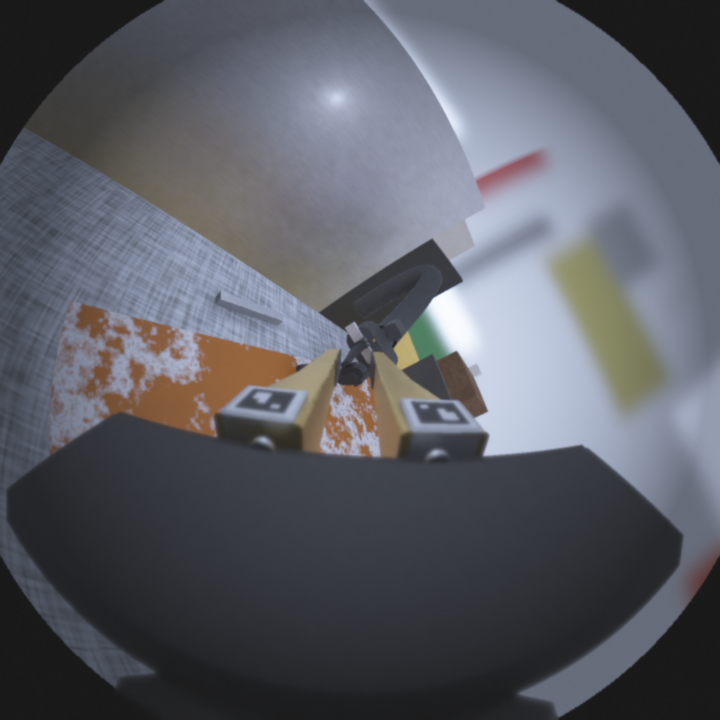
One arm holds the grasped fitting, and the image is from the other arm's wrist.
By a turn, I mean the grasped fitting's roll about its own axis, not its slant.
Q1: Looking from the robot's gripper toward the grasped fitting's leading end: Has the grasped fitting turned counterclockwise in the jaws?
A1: yes
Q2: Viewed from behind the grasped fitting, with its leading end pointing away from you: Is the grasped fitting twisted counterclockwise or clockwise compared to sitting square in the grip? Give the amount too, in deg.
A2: counterclockwise, 14.8°
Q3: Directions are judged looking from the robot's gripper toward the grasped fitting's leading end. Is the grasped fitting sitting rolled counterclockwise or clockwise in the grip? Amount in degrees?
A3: counterclockwise, 14.8°
